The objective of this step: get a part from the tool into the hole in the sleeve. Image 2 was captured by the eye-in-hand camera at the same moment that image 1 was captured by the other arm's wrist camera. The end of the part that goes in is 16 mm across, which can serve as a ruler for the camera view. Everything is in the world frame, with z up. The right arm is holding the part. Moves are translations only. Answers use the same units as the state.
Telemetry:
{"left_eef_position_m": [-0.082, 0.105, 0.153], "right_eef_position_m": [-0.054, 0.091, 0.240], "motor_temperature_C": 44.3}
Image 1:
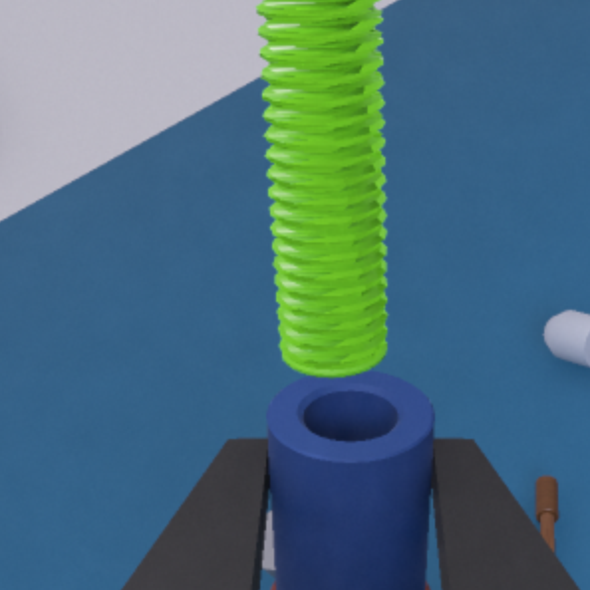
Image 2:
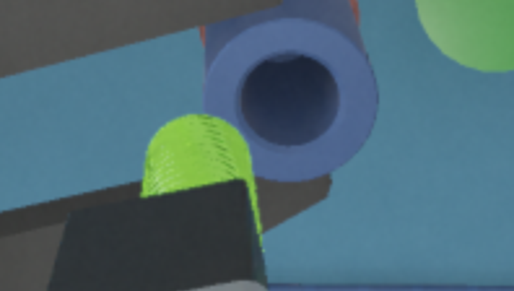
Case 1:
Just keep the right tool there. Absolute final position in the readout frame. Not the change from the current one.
[-0.054, 0.091, 0.240]
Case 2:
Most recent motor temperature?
44.3 C
